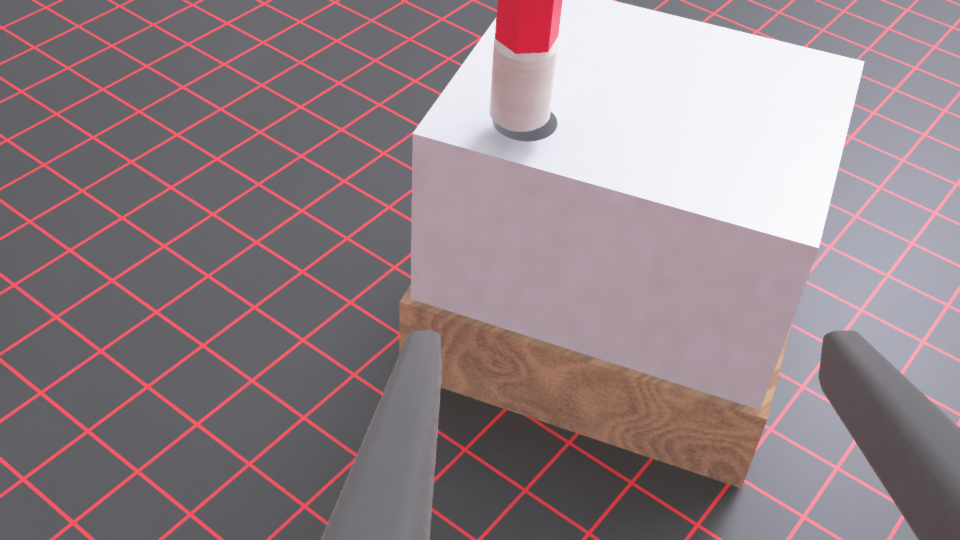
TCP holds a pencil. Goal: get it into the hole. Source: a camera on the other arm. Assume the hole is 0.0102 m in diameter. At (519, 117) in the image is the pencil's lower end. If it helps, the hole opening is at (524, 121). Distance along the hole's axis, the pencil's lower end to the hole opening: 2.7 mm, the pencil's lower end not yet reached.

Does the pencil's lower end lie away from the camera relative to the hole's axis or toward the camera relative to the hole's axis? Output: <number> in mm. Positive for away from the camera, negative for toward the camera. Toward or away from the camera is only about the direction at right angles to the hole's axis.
-3
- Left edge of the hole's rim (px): (492, 118)
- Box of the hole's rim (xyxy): [492, 101, 557, 141]
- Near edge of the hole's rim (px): (522, 141)
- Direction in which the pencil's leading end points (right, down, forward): [-0.05, 0.71, 0.70]
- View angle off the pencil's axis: 54°
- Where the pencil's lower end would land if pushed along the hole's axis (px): (517, 131)
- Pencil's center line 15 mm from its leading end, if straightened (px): (527, 32)
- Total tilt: 0°
